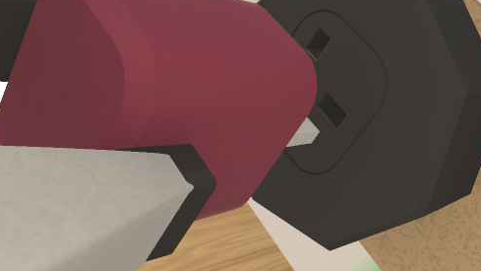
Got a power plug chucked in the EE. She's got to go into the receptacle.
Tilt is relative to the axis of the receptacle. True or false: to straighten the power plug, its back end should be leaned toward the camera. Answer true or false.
false
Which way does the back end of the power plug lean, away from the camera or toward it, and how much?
Toward the camera, 2 degrees.
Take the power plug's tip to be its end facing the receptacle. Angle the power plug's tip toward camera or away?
toward
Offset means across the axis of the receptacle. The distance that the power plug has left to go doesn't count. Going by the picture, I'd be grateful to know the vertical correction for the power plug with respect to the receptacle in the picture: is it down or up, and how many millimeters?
Up, 4 mm
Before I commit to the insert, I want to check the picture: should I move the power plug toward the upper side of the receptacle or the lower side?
Move it toward the upper side in the picture.
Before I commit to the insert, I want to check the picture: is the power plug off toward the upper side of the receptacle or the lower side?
It's off toward the lower side in the picture.
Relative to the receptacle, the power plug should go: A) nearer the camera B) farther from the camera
B
